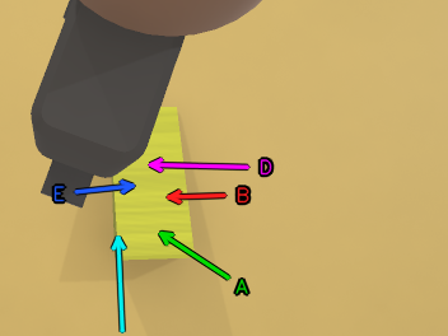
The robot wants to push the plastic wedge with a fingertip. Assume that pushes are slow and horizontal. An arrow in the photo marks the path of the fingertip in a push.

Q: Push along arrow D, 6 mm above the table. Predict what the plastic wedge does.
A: It slides, and turns counterclockwise by about 30° (seen from above).
